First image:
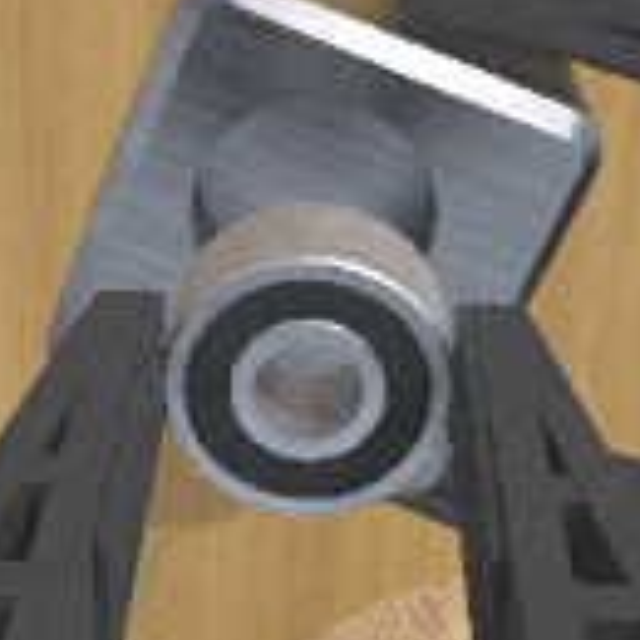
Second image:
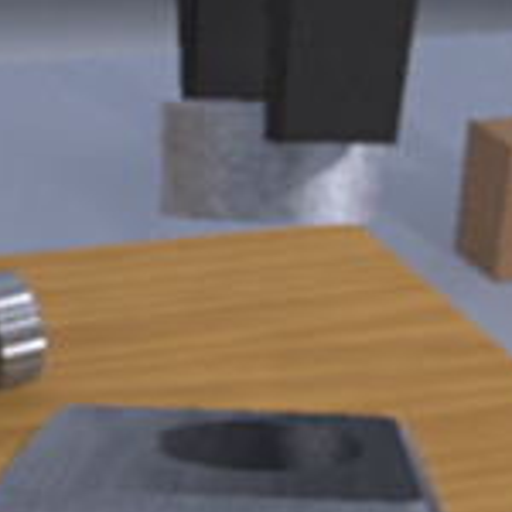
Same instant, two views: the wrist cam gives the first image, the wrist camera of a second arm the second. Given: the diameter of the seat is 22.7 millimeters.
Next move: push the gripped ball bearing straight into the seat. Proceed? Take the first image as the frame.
Yes. It's lined up and straight, so guide it straight in.
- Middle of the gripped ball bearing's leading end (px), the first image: (309, 329)
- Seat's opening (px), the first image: (313, 216)
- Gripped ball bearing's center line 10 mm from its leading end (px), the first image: (307, 388)
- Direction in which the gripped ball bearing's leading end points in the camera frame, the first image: [0.02, -0.40, 0.92]
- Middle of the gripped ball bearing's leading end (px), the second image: (267, 216)
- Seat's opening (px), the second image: (257, 443)
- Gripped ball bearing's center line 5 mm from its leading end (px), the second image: (269, 164)
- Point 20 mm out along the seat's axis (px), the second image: (263, 252)
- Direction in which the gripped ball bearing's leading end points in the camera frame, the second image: [-0.03, 0.96, 0.29]
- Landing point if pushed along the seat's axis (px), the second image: (259, 443)
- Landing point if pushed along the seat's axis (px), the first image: (313, 213)
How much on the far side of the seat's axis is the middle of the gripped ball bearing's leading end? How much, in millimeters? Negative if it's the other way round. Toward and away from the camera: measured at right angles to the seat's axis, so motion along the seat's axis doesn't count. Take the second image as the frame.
0.1
